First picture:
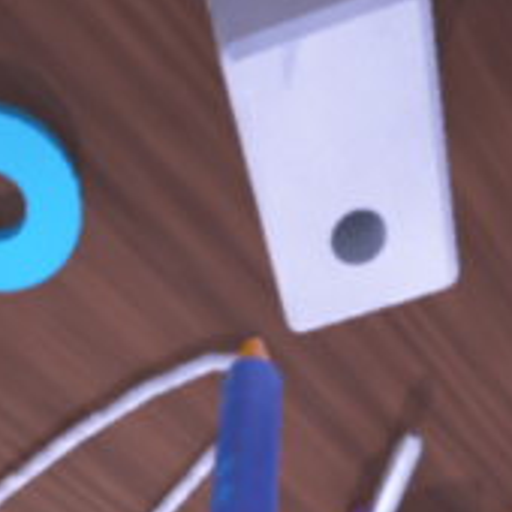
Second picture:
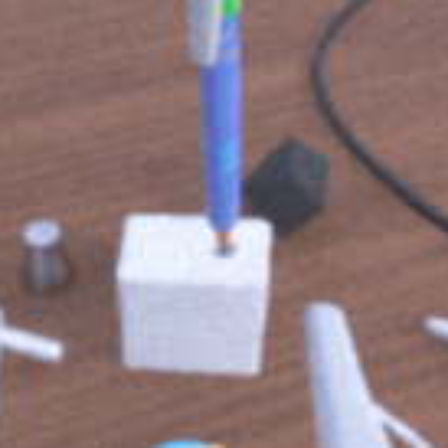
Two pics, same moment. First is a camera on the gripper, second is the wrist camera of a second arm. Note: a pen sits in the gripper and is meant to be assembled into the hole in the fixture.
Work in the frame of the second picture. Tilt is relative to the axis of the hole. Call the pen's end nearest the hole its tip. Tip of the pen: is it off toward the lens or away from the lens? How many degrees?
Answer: Away from the lens, 8°
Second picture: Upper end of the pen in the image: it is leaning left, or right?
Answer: left
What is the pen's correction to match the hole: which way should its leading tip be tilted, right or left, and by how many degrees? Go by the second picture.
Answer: Left, 3 degrees
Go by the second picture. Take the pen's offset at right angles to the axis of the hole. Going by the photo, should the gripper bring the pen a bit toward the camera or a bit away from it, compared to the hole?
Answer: A bit away from the camera, 21 mm.
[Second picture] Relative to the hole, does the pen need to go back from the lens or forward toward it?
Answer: Back from the lens, 21 mm.
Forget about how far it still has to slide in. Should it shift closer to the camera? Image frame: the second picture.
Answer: No
